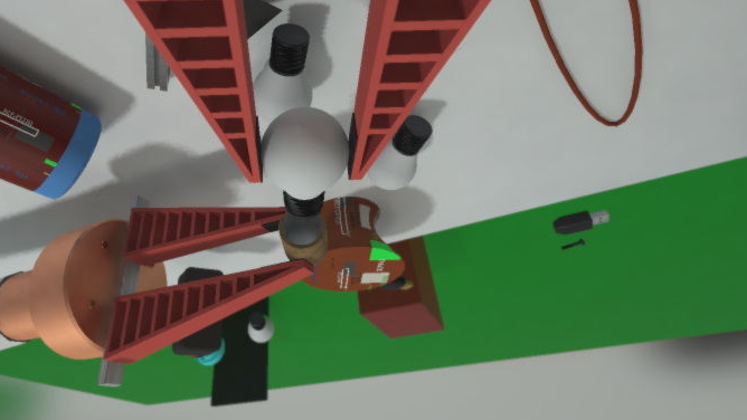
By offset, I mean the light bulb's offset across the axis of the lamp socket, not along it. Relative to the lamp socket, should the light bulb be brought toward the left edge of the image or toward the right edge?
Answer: It should be brought toward the left edge.
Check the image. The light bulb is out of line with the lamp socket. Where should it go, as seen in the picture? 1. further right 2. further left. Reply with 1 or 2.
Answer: 2
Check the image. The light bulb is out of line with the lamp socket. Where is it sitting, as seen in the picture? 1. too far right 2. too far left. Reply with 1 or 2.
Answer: 1
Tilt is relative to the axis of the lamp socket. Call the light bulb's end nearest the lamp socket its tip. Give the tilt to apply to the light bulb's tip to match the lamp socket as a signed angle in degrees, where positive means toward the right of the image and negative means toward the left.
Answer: +5°
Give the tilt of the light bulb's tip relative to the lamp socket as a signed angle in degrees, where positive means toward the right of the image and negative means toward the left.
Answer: -5°
